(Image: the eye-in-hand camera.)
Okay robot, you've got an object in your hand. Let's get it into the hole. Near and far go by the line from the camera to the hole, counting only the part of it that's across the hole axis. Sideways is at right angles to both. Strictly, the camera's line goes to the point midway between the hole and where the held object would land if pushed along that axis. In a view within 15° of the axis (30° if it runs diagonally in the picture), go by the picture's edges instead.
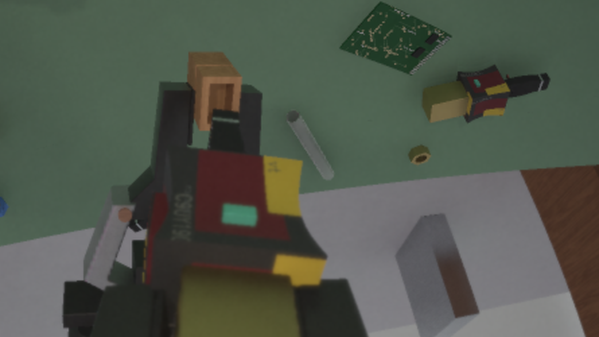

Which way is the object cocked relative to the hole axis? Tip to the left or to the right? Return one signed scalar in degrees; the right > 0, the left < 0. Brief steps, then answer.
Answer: Tip at [222, 129]
50 mm back along its center line: [225, 240]
If it were straight, that would be at [273, 231]
The difference has a component of 46.7 px to the left
At about 5.2 px/mm, that's 46.7 / 5.2 = 9.0 mm
Its tail end leans asin(9.0 / 50) = 10° that way, so its tip points to the right
Final answer: 10
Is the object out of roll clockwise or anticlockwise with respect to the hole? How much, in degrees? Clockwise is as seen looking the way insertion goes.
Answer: Clockwise, 3 degrees
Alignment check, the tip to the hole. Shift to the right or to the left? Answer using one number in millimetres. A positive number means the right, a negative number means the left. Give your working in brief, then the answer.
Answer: Tip at [222, 129], hole at [220, 104]
Gap along the axis ≈ 17.8 mm
Pushed straight in, it lands at [210, 106]
Its miss has a component of 10.1 px to the left
Scale that way ≈ 3.42 px/mm
Offset = 10.1 / 3.42 = 3.0 mm
Final answer: 3.0
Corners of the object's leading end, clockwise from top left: [213, 108], [237, 111], [230, 150], [208, 147]
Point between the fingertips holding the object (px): [227, 315]
